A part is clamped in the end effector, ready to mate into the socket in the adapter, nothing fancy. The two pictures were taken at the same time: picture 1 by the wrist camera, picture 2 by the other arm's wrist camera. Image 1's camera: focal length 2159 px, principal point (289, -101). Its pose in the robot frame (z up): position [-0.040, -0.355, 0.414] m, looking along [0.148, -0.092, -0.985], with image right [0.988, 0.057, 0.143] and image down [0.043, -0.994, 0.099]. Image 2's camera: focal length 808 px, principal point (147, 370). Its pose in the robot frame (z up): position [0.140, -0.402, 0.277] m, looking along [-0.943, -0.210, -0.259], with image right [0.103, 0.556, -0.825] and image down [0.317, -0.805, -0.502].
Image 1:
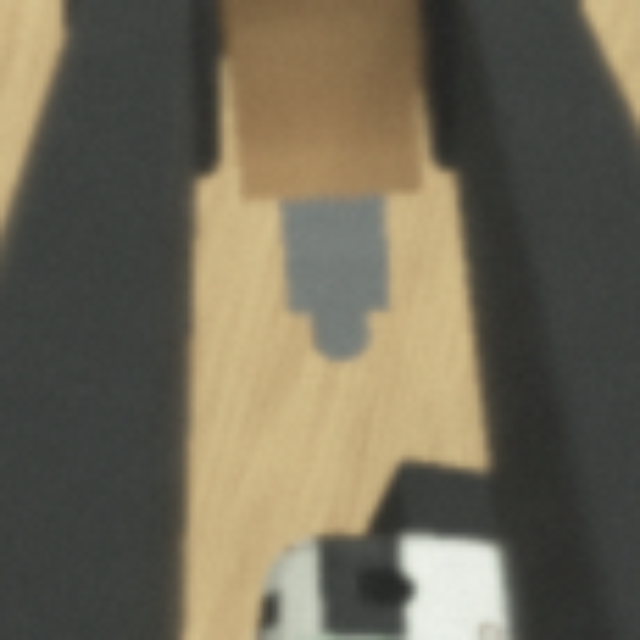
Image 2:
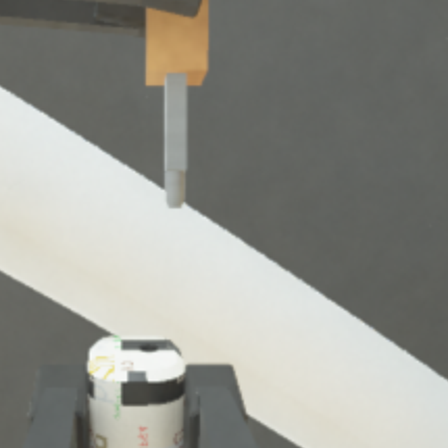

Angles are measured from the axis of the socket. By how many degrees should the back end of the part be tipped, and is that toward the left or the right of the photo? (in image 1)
10°, toward the right.
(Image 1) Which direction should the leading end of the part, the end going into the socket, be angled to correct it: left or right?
left
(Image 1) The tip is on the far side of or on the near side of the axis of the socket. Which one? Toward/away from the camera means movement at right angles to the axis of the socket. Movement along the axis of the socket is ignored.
Far side
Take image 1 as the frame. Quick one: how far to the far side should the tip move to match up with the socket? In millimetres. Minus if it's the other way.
-3
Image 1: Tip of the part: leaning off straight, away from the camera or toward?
Away
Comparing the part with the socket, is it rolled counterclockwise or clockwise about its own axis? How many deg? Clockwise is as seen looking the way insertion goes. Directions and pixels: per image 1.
0°
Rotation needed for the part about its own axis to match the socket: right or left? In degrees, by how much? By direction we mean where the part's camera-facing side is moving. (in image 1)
0°
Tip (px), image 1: (342, 349)
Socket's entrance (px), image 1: (385, 587)
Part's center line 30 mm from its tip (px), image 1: (325, 76)
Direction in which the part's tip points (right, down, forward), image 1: [0.05, 0.78, 0.63]
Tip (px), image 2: (174, 208)
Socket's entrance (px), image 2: (148, 348)
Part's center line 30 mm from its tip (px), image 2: (175, 37)
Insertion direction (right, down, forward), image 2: [0.00, 0.95, 0.32]
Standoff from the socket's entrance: 25 mm
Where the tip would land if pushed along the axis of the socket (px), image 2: (173, 337)
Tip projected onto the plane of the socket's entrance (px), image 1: (301, 531)
